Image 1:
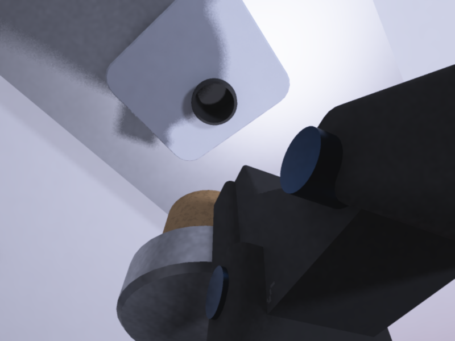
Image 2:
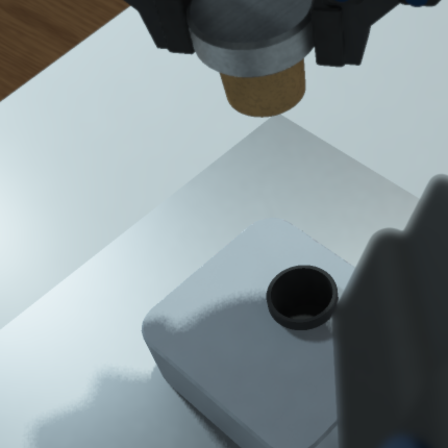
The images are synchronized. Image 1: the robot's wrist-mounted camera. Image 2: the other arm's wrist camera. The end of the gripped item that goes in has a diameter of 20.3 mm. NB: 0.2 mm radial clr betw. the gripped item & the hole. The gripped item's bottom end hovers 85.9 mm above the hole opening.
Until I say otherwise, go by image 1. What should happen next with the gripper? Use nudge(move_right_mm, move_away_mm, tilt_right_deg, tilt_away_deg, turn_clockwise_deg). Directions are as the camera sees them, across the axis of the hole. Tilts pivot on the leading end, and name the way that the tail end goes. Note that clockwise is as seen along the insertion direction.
nudge(0.0, 0.0, 0, 0, 0)
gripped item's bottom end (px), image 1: (208, 222)
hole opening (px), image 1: (214, 104)
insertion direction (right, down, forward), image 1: [-0.03, -0.54, 0.84]
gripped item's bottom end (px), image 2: (266, 89)
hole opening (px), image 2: (301, 293)
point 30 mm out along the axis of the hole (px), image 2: (291, 236)
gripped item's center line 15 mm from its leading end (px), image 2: (256, 36)
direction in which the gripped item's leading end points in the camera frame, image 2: [0.08, 0.55, 0.83]
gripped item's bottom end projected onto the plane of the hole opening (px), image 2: (301, 293)
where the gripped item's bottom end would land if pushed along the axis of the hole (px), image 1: (214, 104)
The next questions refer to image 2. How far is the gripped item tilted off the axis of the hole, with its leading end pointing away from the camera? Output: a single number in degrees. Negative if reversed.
0
